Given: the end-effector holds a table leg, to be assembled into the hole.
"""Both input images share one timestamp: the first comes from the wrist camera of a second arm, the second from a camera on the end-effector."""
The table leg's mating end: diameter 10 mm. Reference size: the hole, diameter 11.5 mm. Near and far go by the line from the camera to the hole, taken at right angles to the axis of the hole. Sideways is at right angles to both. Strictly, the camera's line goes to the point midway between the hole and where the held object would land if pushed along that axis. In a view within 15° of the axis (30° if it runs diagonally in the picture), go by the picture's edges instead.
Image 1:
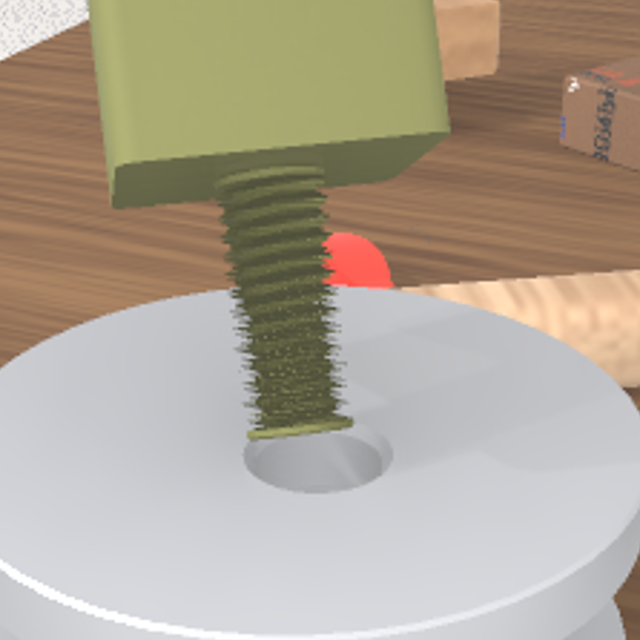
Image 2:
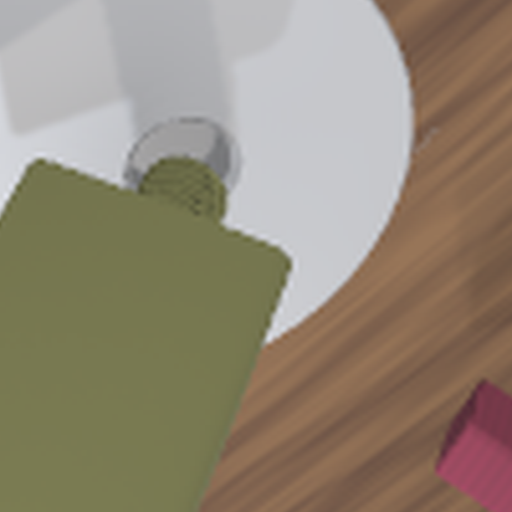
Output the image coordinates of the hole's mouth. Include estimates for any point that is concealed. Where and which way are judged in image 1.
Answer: x=318, y=454
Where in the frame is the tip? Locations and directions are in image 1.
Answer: x=300, y=433
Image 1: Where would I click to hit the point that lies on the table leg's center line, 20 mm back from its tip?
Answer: x=272, y=204
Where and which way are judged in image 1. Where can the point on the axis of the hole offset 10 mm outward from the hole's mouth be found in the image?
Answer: x=317, y=352
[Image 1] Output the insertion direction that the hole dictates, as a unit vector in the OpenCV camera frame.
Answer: [0.01, 0.83, 0.55]
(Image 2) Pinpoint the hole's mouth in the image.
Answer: x=183, y=169
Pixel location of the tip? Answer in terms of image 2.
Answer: x=185, y=192
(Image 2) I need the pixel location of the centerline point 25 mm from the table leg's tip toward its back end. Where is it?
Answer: x=124, y=322
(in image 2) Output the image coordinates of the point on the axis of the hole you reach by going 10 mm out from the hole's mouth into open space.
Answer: x=206, y=224
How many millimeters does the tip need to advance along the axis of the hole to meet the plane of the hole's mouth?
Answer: 2.3 mm
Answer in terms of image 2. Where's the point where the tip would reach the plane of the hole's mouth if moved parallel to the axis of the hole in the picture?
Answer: x=180, y=180
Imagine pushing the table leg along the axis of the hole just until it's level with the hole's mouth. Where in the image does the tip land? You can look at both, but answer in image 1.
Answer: x=301, y=456
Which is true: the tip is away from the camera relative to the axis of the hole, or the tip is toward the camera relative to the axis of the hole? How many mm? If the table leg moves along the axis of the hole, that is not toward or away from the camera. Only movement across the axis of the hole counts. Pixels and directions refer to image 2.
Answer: 1.4 mm away
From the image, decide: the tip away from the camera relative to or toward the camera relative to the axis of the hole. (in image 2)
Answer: Away
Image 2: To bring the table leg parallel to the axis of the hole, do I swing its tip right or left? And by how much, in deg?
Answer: 24.5 degrees left
